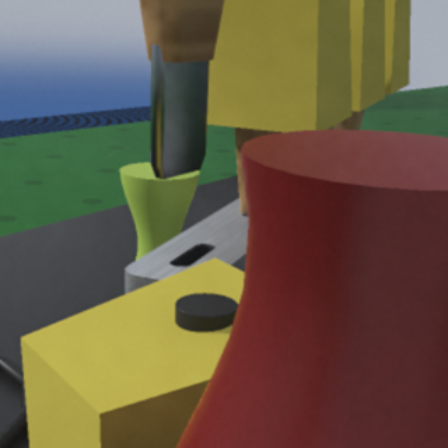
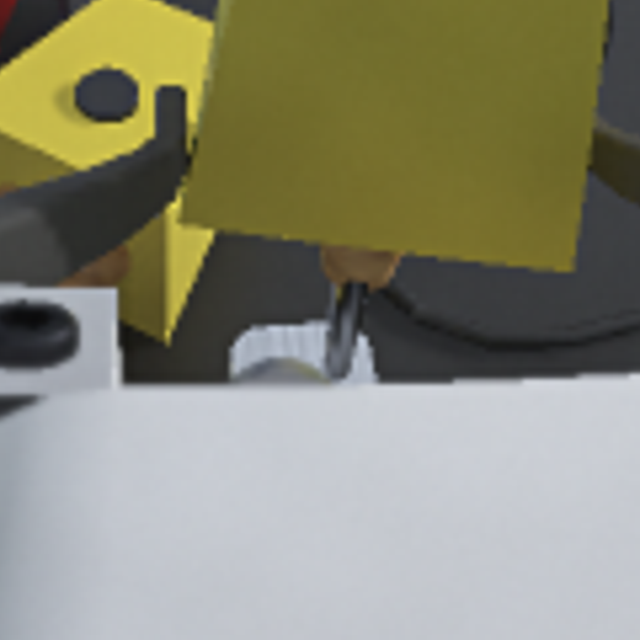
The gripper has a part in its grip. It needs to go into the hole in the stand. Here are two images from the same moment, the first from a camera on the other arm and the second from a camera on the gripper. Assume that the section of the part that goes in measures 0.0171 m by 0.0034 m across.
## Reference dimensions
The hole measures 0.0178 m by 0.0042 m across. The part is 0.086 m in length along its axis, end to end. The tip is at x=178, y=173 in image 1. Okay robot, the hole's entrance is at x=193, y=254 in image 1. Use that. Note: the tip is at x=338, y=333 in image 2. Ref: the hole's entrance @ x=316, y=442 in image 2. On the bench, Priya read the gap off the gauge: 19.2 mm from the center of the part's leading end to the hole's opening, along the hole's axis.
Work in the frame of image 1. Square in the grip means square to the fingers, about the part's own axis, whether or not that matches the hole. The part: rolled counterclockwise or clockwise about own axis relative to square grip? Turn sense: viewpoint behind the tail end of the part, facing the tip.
clockwise
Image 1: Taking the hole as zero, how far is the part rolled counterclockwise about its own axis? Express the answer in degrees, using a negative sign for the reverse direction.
-13
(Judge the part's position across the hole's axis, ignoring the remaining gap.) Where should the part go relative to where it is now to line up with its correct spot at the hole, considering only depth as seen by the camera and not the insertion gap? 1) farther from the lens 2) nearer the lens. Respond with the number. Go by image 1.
1
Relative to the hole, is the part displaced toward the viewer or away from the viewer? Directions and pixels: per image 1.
Toward the viewer
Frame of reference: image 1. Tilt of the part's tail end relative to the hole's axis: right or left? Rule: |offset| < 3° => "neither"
neither
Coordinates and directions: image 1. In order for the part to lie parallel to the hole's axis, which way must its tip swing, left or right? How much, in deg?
0°
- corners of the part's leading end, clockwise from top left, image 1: x=153, y=177, x=192, y=167, x=202, y=169, x=163, y=179
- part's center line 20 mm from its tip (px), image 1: x=181, y=70
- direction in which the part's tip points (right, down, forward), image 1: [-0.03, 0.87, 0.49]
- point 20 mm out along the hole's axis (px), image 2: x=332, y=370
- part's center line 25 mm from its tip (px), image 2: x=362, y=218
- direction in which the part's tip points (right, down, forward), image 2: [0.00, 0.67, 0.74]
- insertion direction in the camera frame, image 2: [0.00, 0.67, 0.74]
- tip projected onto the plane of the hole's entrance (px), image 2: x=323, y=404
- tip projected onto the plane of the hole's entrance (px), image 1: x=176, y=260
